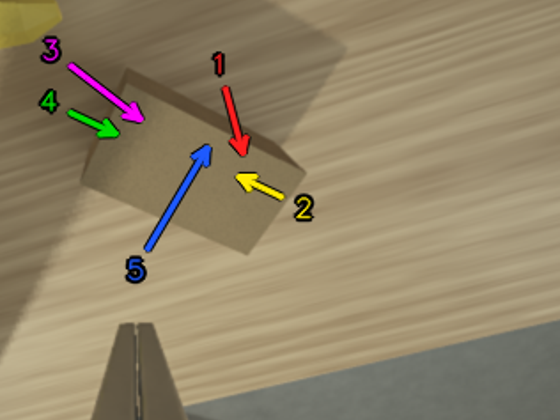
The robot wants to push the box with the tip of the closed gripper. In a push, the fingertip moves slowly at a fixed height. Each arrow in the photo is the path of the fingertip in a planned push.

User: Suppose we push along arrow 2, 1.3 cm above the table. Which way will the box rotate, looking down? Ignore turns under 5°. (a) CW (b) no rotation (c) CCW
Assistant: b

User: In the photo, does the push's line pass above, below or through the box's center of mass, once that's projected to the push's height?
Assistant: Through it

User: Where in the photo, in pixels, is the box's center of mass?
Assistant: [186, 160]

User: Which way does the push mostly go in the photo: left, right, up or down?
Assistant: left

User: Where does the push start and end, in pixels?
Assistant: From [281, 196] to [239, 177]
